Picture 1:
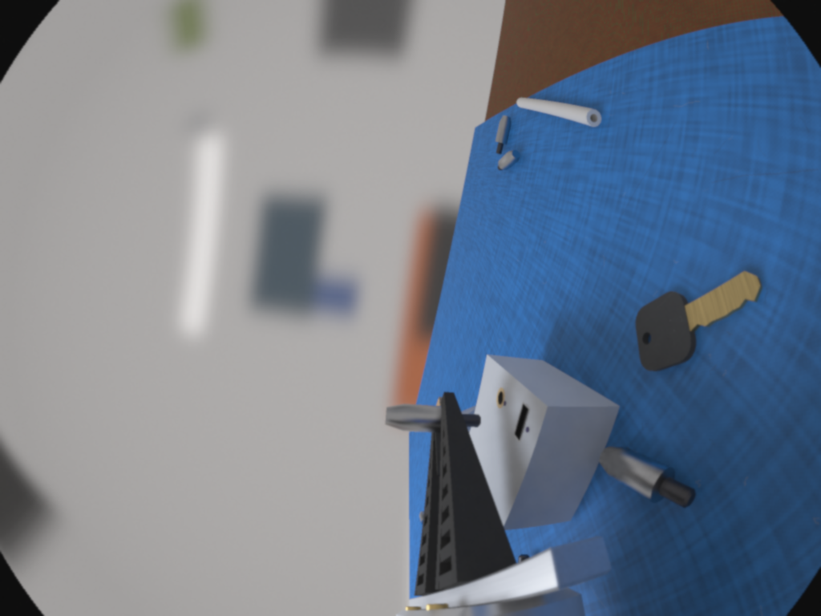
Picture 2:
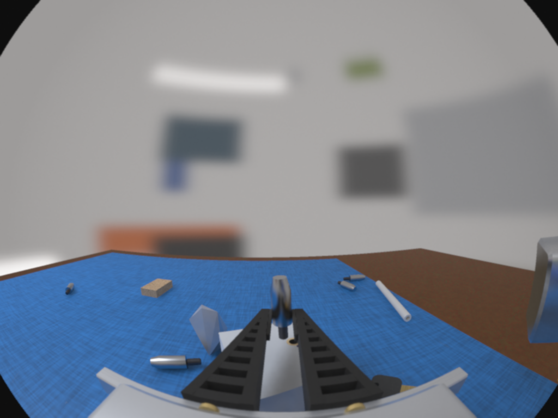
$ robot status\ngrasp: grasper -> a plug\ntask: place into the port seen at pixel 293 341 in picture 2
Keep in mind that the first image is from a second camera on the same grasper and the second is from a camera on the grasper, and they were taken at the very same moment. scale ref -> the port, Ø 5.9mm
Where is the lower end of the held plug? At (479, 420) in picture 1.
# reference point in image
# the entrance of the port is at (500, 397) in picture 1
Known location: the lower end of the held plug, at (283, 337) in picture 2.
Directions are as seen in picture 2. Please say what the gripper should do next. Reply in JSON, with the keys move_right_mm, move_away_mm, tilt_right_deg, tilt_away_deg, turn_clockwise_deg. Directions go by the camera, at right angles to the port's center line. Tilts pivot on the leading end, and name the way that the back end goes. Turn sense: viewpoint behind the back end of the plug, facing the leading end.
{"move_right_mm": 6.0, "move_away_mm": 8.1, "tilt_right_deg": 3, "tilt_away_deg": 0, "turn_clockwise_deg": 0}
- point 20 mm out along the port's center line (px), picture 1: (455, 394)
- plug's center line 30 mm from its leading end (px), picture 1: (406, 417)
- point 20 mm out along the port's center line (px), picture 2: (294, 315)
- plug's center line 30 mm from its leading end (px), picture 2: (280, 291)
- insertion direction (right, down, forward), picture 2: [0.00, 1.00, 0.00]
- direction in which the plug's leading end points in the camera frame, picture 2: [0.06, 1.00, 0.00]
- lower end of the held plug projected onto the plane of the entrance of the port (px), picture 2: (283, 349)
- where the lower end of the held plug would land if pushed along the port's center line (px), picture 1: (499, 421)
